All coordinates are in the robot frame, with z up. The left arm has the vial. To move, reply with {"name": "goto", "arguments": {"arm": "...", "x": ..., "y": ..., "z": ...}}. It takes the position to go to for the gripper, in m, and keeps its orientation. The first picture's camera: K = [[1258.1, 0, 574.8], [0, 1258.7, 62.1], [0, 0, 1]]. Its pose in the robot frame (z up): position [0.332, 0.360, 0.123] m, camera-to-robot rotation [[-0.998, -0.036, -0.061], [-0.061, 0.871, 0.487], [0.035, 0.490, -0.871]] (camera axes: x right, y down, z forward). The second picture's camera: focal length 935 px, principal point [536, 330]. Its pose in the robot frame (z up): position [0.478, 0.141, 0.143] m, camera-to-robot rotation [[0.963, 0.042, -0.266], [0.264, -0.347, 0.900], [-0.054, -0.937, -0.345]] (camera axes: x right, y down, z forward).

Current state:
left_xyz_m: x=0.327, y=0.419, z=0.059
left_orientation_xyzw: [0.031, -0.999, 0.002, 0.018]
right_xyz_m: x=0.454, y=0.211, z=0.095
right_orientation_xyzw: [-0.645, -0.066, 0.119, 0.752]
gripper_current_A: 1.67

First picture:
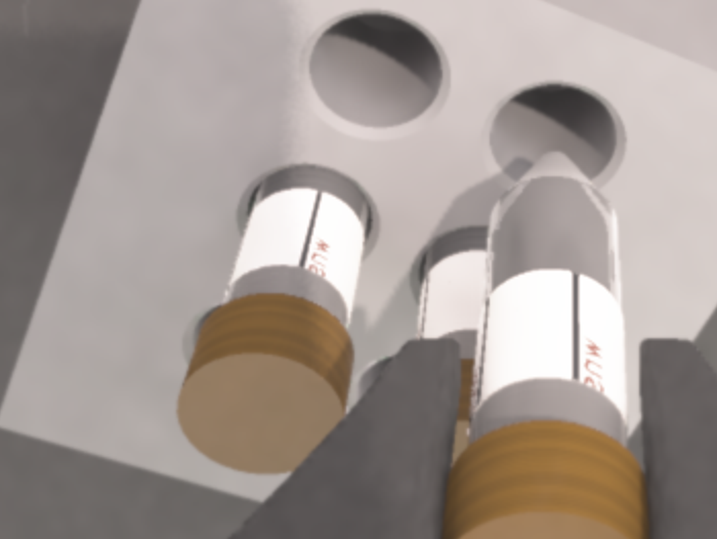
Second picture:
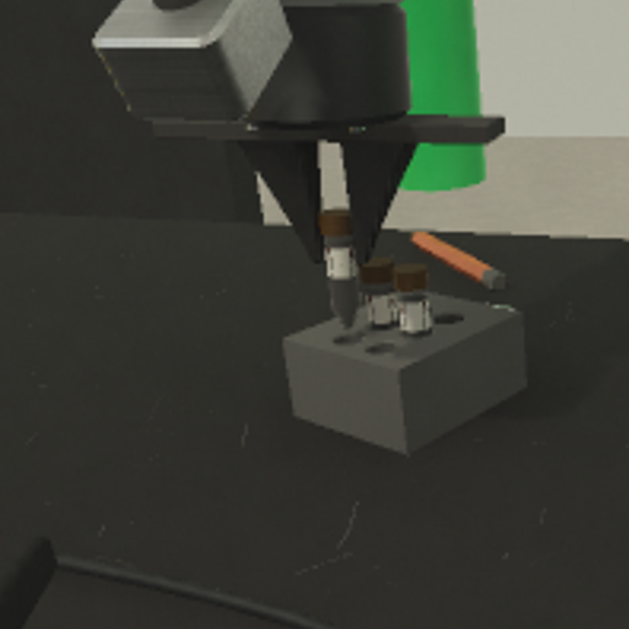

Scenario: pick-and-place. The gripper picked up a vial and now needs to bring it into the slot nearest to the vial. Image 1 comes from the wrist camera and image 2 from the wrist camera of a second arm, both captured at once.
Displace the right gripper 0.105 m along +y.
{"name": "goto", "arguments": {"arm": "right", "x": 0.454, "y": 0.316, "z": 0.095}}

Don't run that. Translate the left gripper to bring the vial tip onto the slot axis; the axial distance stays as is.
{"name": "goto", "arguments": {"arm": "left", "x": 0.327, "y": 0.419, "z": 0.059}}

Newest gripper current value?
1.67 A
